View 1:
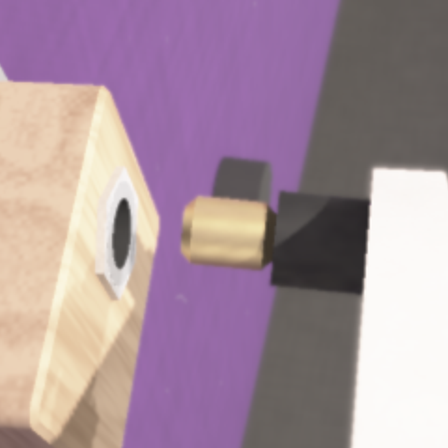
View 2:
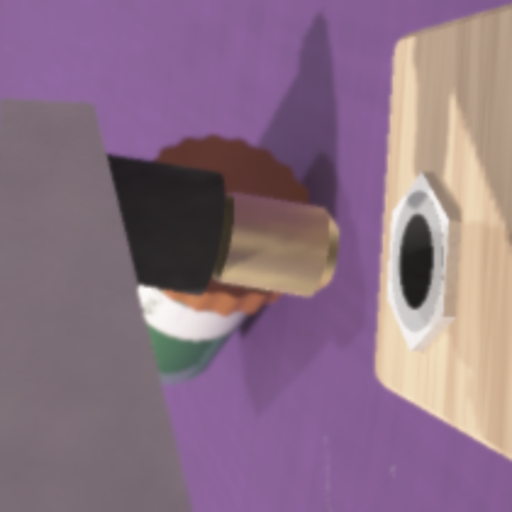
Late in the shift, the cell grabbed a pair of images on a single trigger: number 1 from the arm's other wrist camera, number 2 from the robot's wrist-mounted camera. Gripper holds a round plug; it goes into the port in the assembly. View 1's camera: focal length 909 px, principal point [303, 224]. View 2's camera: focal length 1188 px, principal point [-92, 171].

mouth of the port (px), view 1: [122, 233]
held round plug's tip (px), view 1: [184, 229]
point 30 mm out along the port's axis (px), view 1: [315, 244]
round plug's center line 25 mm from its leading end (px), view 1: [344, 245]
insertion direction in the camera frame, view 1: [-1.00, -0.06, 0.07]
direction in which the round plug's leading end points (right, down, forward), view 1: [-0.99, -0.10, -0.03]
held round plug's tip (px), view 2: [328, 254]
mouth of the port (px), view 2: [416, 261]
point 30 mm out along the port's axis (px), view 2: [154, 245]
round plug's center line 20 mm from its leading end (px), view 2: [158, 225]
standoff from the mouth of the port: 9.5 mm
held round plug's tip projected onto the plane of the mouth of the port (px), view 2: [411, 259]
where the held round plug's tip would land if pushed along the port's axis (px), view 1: [123, 225]

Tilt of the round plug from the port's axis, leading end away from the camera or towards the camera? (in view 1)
towards

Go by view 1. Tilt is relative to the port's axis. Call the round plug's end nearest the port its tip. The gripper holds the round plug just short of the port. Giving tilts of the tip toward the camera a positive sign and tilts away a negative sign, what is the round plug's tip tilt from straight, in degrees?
+6°

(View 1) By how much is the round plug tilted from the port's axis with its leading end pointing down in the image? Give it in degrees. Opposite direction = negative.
-2

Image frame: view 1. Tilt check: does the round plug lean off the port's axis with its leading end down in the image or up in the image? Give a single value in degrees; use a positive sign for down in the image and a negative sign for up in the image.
-2

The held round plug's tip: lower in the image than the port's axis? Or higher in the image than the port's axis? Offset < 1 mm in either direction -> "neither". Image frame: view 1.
higher

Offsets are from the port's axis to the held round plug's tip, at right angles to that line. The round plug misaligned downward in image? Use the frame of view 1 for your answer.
No

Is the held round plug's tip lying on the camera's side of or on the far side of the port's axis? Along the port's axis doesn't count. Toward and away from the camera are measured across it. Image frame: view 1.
far side
